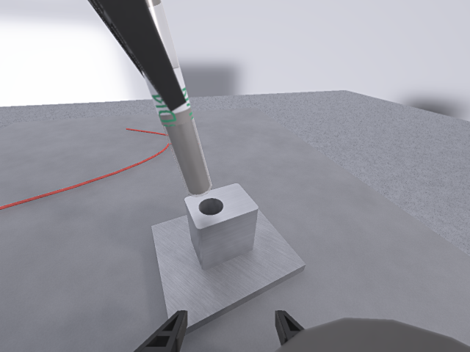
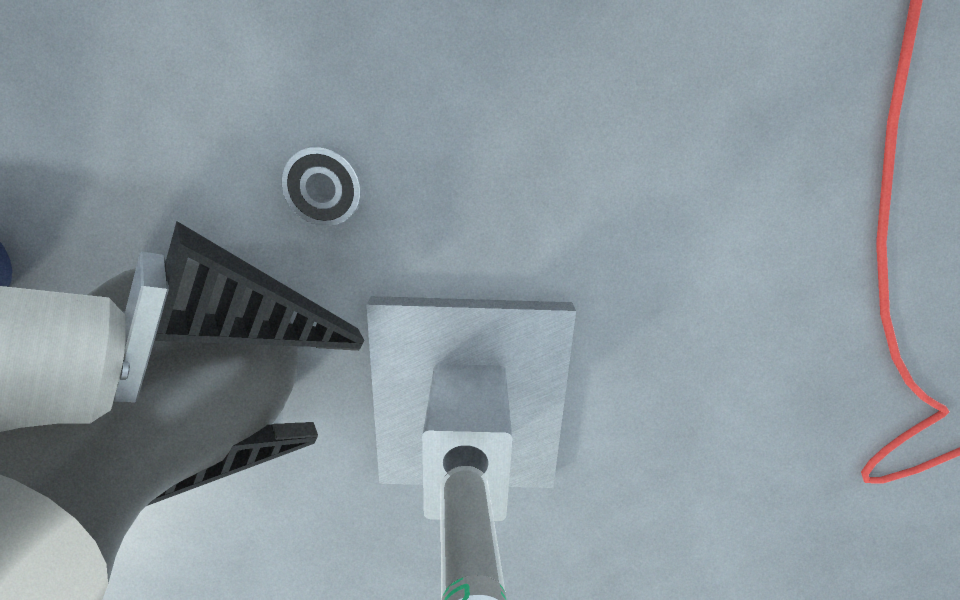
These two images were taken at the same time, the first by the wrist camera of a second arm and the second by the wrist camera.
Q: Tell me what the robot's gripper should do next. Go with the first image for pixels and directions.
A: Tilt the gripped sample tube's tail end 10° to the right, pivoting on its tip. Move the gripped sample tube 6.1 mm to the right and 1.9 mm away from the viewer. Then push it straight in.

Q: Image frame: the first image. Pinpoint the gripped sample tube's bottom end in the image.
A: (199, 189)

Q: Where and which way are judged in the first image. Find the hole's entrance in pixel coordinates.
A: (211, 206)

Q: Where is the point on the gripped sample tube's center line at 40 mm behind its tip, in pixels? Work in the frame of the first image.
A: (179, 125)

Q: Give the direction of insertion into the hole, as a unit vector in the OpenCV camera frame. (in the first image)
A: [-0.01, 0.83, 0.56]

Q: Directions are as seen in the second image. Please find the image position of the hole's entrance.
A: (465, 463)

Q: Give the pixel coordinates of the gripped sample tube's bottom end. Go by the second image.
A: (464, 484)

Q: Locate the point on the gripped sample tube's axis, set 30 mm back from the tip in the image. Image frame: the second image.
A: (470, 559)

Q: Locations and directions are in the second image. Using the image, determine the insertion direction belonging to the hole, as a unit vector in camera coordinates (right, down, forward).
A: [0.00, -0.40, 0.91]

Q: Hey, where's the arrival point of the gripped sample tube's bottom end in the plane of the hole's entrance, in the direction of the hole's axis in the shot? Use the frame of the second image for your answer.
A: (465, 449)

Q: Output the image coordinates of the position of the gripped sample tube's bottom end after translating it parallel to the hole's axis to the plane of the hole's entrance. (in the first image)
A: (201, 209)
